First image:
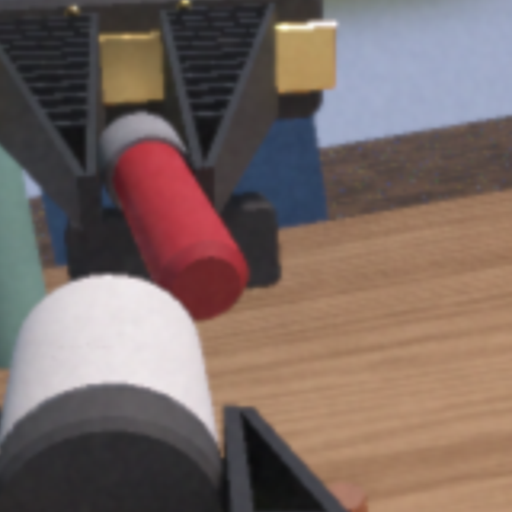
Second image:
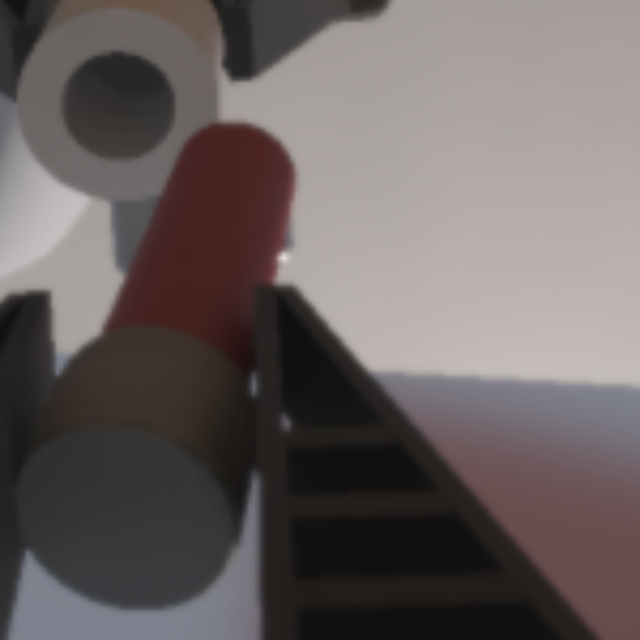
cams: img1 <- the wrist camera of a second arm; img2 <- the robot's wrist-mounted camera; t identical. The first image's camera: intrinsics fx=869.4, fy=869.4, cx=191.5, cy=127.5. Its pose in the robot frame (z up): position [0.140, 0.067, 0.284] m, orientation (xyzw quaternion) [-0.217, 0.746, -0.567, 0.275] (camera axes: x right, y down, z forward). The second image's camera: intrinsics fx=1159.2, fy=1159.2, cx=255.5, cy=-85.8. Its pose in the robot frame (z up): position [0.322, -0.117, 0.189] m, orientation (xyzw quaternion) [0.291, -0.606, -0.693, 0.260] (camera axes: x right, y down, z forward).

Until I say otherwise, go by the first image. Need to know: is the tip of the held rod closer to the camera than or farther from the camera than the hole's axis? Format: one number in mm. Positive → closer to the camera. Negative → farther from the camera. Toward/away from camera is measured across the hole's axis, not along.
3.2
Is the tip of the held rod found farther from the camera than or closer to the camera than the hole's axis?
Closer
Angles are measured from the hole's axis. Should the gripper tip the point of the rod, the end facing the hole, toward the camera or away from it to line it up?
Toward the camera
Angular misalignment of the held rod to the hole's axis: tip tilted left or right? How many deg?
8.9 degrees right
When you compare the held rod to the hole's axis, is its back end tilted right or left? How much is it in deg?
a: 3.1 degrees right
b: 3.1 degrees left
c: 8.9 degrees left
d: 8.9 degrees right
c
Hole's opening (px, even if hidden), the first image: (108, 360)
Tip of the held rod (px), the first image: (206, 287)
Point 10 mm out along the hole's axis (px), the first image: (107, 324)
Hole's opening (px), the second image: (118, 106)
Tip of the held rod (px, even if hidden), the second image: (238, 169)
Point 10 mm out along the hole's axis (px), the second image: (109, 136)
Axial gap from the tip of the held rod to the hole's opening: 11.6 mm
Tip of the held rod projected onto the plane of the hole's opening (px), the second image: (238, 131)
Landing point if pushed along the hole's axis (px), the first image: (215, 326)
